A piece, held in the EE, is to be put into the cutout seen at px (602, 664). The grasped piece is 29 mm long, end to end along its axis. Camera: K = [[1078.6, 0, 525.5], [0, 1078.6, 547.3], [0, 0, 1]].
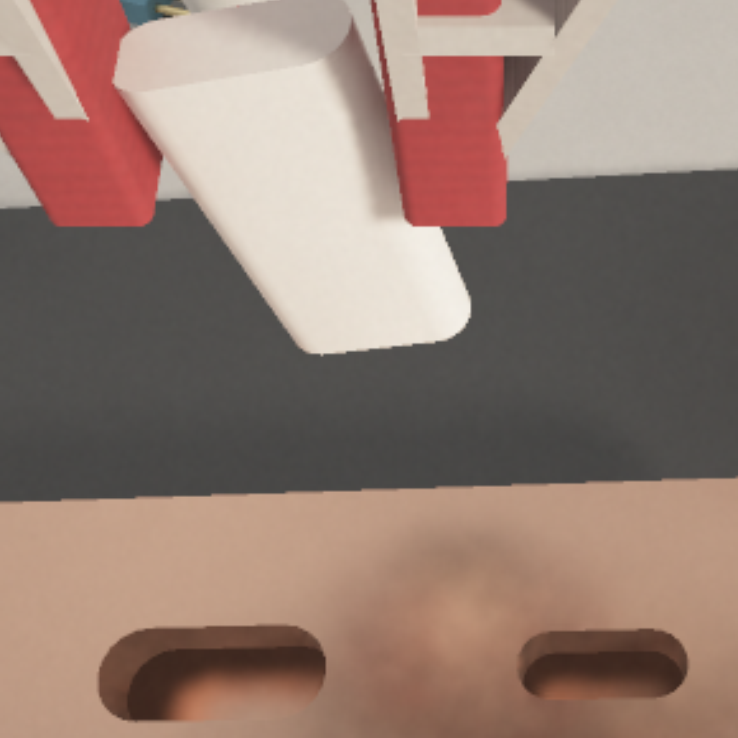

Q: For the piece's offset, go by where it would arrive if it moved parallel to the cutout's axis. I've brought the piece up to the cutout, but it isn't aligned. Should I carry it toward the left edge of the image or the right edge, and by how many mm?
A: The right edge, 12.3 mm
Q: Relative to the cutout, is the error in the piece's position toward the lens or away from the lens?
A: Away from the lens
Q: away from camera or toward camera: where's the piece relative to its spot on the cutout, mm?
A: away from camera, 25.6 mm
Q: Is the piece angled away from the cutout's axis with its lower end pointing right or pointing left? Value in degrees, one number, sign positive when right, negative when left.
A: 7
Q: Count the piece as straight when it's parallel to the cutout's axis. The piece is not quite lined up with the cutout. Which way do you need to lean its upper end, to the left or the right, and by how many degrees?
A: To the right, 7°
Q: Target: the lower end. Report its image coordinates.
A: [380, 318]
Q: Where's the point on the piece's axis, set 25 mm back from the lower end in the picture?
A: [254, 91]
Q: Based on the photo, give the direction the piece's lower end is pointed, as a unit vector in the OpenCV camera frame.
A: [0.19, 0.38, 0.91]
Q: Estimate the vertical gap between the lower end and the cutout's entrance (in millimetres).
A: 27.2 mm
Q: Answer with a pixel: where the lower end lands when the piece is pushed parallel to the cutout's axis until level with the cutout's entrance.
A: [431, 466]
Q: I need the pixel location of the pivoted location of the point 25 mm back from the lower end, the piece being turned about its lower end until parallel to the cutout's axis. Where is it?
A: [300, 85]
